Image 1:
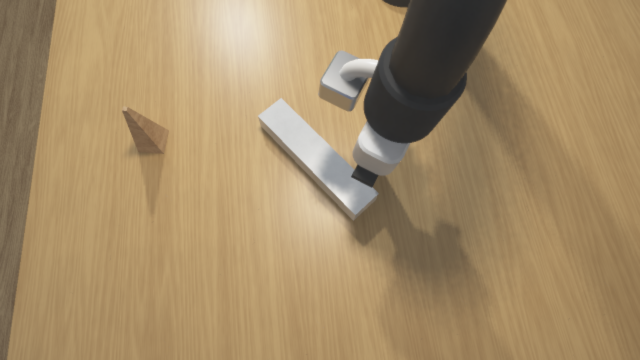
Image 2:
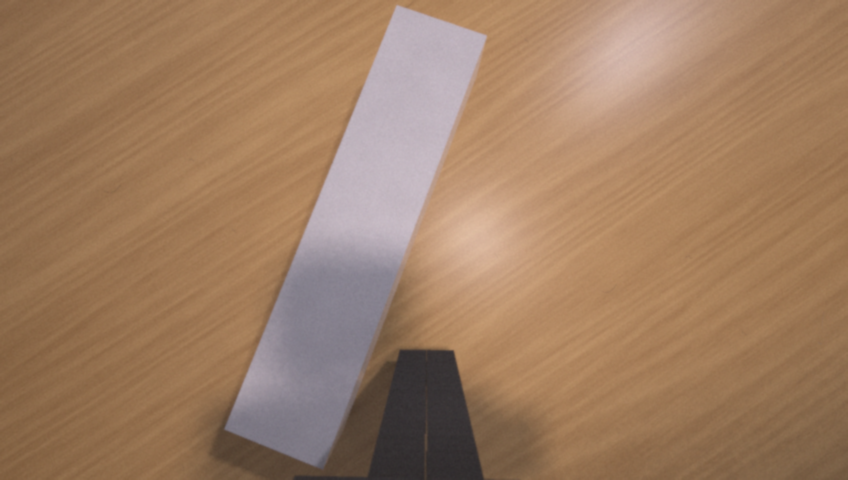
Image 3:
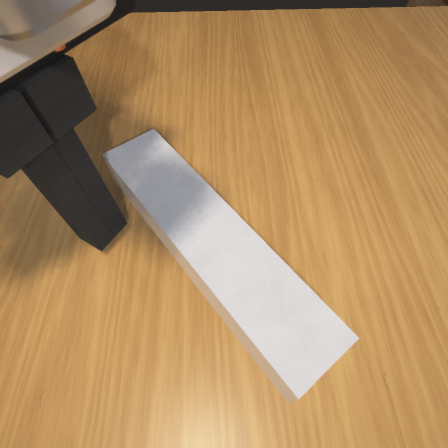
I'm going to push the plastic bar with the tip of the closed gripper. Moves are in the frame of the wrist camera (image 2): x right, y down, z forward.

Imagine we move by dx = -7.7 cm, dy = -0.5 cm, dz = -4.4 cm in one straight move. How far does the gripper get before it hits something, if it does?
About 1.3 cm

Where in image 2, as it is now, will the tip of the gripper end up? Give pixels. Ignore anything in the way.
[127, 427]

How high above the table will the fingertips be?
5.2 cm

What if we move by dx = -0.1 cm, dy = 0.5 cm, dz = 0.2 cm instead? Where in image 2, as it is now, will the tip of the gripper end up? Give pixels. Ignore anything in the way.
[423, 382]

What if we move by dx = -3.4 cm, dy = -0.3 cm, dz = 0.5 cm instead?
[344, 358]

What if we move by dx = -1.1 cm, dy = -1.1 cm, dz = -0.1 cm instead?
[399, 345]
